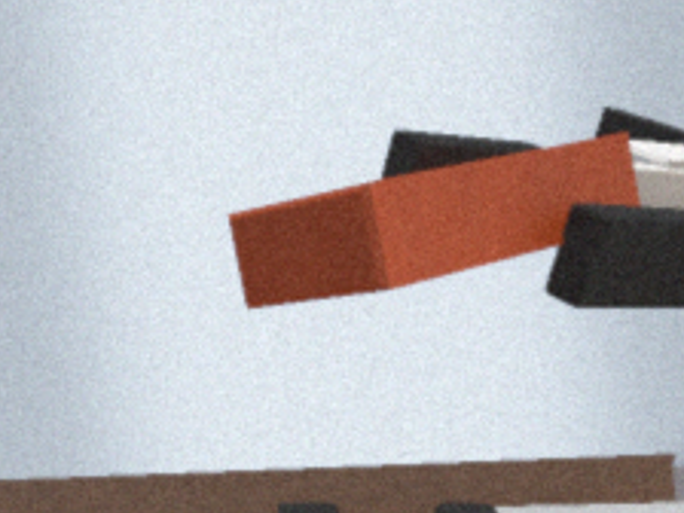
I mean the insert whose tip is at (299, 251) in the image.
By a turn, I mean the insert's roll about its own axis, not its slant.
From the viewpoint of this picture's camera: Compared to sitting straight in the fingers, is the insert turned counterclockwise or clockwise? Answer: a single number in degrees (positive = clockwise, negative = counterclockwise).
-26
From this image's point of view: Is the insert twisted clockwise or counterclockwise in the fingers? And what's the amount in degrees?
26 degrees counterclockwise
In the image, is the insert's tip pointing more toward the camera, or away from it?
Toward
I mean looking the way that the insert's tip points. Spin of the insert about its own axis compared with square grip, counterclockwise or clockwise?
Clockwise
